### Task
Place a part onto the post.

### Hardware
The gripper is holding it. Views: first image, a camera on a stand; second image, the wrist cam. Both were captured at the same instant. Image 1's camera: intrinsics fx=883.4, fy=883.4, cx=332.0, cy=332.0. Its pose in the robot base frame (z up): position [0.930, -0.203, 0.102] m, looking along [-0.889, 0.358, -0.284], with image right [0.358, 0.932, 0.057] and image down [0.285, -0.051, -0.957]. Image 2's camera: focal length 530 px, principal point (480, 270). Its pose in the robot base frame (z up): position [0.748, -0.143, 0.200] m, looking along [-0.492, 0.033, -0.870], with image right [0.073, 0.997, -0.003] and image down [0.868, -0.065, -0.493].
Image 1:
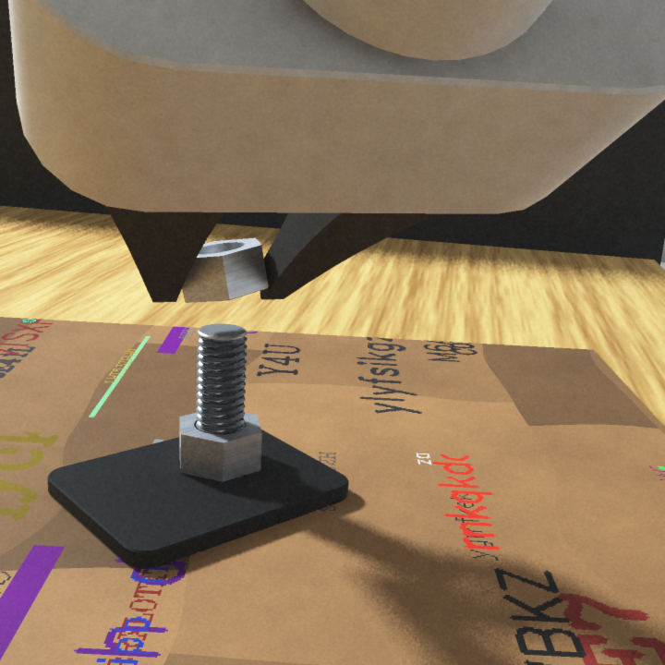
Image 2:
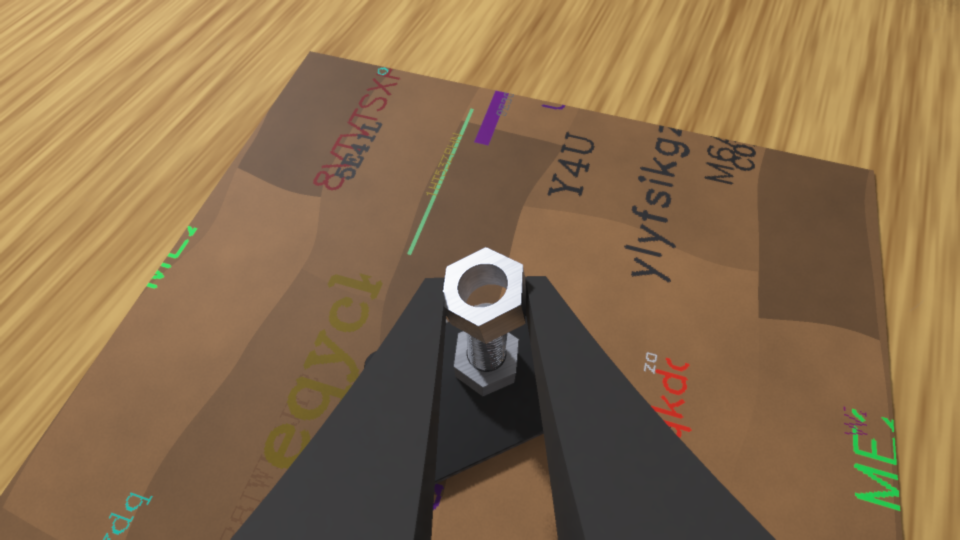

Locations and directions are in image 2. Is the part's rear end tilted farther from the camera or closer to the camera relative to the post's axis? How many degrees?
Farther, 3°
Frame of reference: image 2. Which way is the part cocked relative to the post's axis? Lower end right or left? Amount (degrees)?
Right, 10°
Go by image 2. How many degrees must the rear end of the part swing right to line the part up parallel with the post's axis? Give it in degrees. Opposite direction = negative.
+10
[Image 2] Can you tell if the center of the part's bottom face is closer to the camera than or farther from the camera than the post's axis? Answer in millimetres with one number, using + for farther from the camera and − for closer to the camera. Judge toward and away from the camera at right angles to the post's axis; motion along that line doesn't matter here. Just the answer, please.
+0.5
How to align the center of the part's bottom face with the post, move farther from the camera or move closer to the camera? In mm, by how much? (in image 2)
Closer, 0.5 mm
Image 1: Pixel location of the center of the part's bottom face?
(225, 290)
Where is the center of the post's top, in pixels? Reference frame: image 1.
(222, 330)
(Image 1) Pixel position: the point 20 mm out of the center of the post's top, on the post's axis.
(223, 268)
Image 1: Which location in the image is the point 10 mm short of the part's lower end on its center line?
(219, 259)
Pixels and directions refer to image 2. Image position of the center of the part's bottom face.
(489, 305)
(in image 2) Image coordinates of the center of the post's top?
(487, 321)
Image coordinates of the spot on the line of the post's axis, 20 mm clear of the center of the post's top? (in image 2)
(487, 296)
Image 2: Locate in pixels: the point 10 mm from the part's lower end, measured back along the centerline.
(484, 290)
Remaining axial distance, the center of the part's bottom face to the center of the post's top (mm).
12.6 mm
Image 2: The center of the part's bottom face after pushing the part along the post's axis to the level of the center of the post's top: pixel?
(488, 320)
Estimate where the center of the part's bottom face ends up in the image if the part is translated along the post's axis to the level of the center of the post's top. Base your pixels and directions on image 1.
(224, 329)
